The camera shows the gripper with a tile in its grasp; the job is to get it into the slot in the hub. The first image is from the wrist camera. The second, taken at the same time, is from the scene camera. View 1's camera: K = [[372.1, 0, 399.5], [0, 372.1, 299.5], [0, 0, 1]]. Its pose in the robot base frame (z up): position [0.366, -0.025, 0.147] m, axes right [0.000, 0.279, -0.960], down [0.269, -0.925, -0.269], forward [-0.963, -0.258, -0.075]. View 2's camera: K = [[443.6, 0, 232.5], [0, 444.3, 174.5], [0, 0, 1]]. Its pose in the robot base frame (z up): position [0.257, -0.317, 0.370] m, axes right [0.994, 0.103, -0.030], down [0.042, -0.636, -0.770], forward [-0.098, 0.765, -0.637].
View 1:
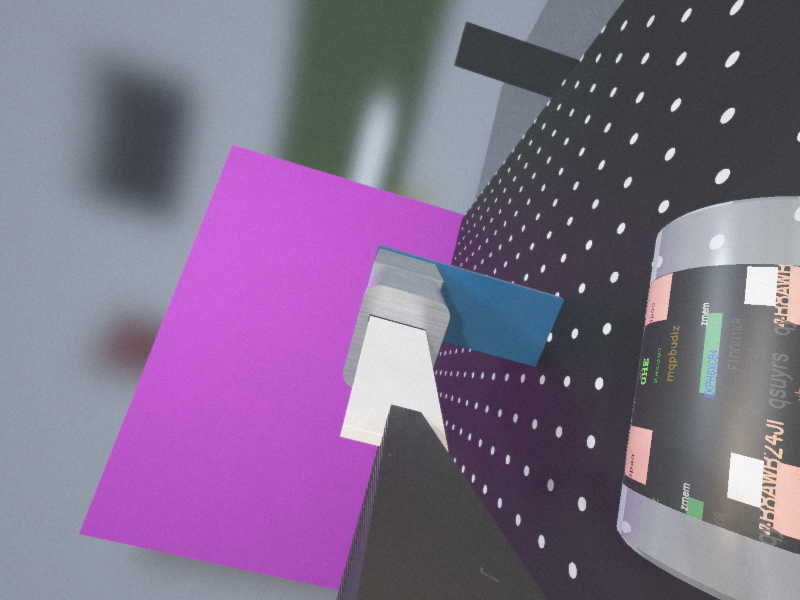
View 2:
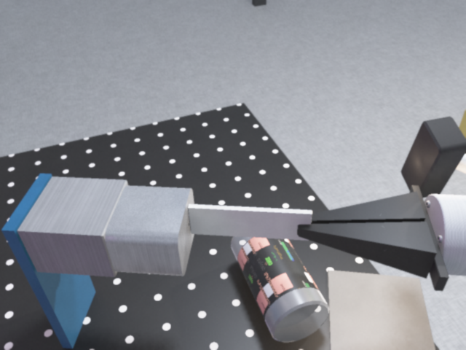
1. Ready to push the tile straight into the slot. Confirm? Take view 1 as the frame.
Yes. It's lined up and straight, so guide it straight in.
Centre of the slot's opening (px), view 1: (397, 326)
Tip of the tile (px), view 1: (397, 326)
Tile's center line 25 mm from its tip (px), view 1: (396, 346)
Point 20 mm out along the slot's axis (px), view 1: (396, 341)
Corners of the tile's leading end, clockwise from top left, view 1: (370, 315), (425, 330), (423, 337), (368, 322)
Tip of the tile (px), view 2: (190, 219)
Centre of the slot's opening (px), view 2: (189, 219)
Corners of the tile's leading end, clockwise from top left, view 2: (188, 204), (192, 230), (191, 233), (187, 207)
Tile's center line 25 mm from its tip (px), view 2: (222, 221)
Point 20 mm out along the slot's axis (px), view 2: (216, 220)
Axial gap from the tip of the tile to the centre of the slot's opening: 0.1 mm
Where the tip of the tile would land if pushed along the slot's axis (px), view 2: (189, 219)
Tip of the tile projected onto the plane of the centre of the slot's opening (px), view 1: (397, 326)
